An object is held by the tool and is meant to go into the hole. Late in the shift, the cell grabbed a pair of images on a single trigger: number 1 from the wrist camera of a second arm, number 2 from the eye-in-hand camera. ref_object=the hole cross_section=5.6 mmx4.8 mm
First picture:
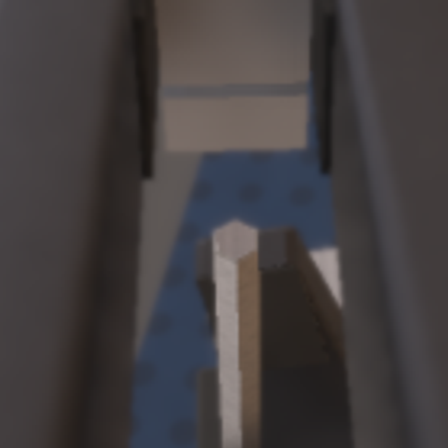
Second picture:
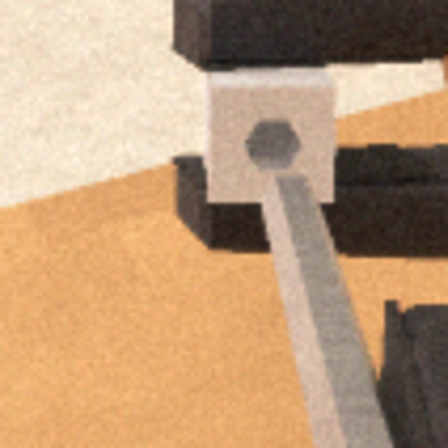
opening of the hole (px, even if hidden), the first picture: [235, 91]
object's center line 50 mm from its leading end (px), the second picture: [347, 407]
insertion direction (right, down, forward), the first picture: [0.00, -0.71, -0.70]
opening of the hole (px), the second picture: [272, 145]
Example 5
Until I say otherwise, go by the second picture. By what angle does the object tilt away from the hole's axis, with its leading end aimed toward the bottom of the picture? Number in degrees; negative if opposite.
0
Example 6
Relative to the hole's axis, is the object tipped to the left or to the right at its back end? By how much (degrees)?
0°
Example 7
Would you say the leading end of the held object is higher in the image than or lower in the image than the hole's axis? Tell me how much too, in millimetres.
higher, 0.2 mm
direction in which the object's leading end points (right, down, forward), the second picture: [-0.03, -0.35, 0.94]
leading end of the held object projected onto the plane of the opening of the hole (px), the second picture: [272, 143]
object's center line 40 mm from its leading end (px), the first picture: [241, 436]
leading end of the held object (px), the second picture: [288, 199]
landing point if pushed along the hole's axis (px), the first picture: [232, 91]
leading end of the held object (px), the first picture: [235, 240]
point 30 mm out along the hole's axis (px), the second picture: [295, 226]
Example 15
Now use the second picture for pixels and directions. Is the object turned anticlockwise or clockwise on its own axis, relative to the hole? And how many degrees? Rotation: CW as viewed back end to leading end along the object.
0°
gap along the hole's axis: 22.1 mm
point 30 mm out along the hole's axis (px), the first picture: [239, 285]
